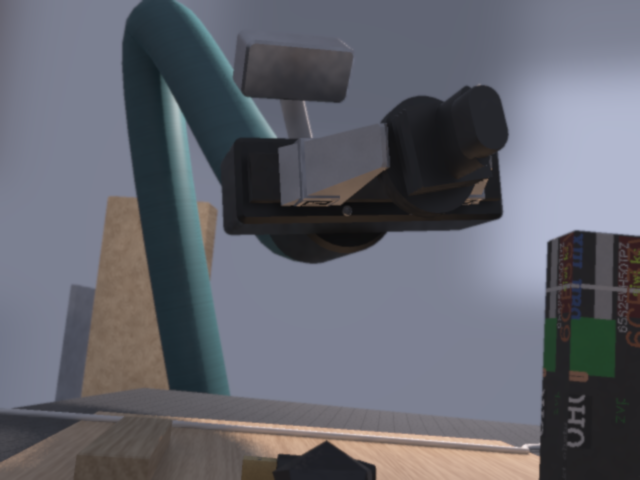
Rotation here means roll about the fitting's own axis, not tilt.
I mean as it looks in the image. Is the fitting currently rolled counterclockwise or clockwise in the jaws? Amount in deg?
counterclockwise, 8 degrees
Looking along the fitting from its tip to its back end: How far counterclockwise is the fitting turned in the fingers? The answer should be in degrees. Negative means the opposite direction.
8
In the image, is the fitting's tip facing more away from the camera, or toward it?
toward
